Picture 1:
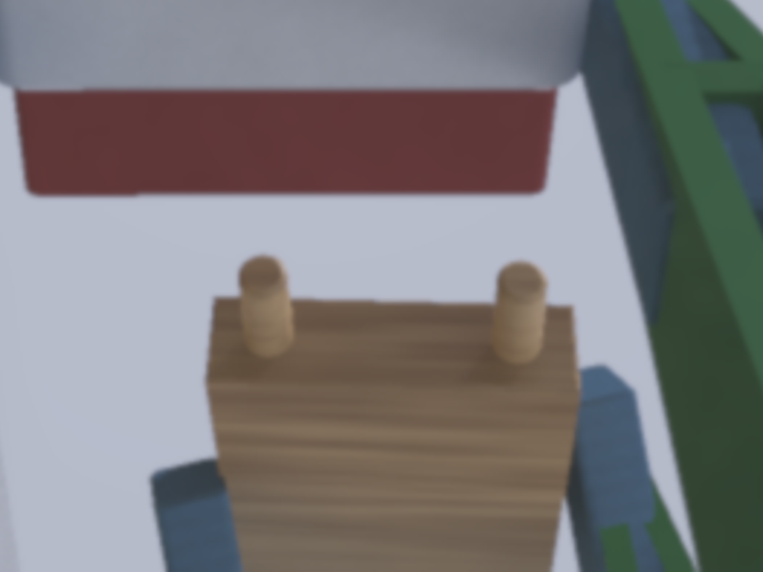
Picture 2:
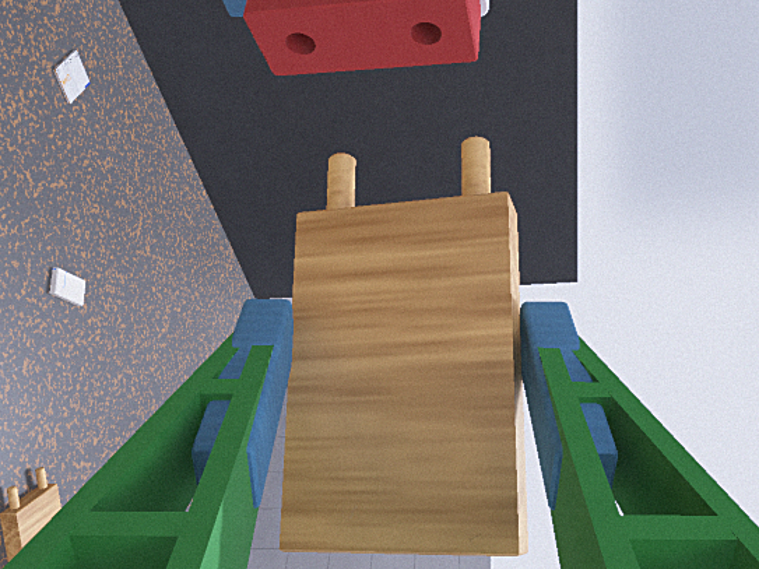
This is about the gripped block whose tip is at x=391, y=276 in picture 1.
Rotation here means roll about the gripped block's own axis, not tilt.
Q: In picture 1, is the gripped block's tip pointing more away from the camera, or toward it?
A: Toward
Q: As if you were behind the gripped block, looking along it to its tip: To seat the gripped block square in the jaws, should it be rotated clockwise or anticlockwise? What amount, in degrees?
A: Clockwise, 16°
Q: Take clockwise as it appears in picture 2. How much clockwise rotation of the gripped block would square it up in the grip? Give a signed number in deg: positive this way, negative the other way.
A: +16
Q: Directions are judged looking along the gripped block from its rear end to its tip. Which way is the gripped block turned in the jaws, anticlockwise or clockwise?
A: Anticlockwise
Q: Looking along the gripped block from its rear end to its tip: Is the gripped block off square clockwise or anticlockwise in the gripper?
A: Anticlockwise
